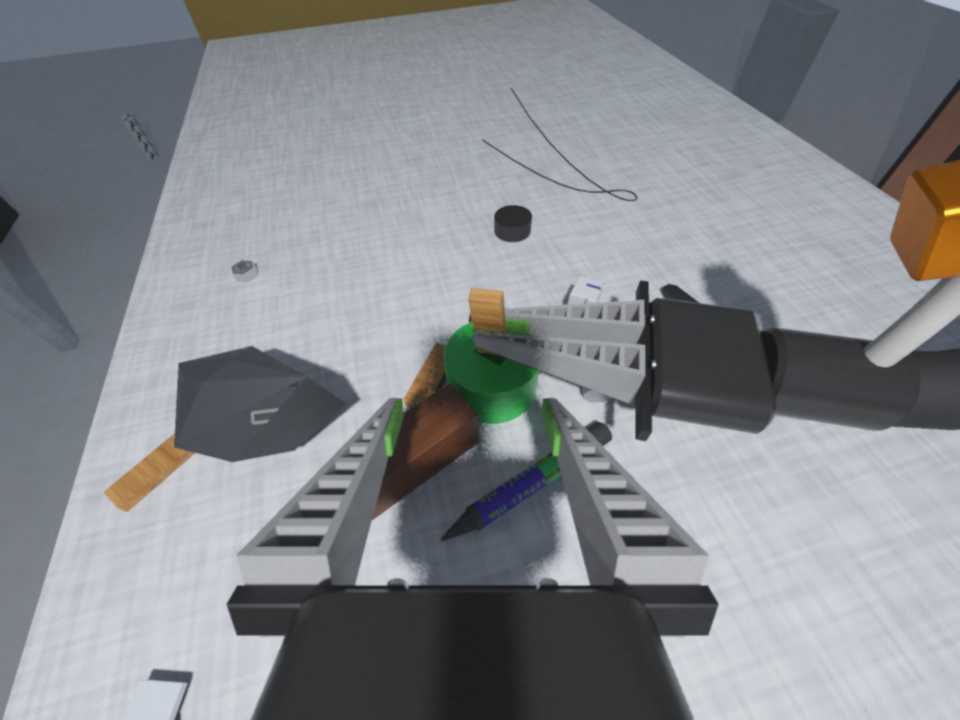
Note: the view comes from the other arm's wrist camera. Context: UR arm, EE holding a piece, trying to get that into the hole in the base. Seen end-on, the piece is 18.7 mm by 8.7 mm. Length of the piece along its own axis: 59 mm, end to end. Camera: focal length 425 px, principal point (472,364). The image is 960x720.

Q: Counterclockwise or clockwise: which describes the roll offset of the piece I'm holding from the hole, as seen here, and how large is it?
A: Counterclockwise, 22°.
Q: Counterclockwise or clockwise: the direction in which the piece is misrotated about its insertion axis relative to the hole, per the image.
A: counterclockwise
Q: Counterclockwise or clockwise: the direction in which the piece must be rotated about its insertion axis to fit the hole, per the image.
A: clockwise
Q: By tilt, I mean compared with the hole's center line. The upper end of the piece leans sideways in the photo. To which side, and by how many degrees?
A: Left, 4°
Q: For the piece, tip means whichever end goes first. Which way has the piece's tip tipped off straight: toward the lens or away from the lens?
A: Away from the lens, by 7°.
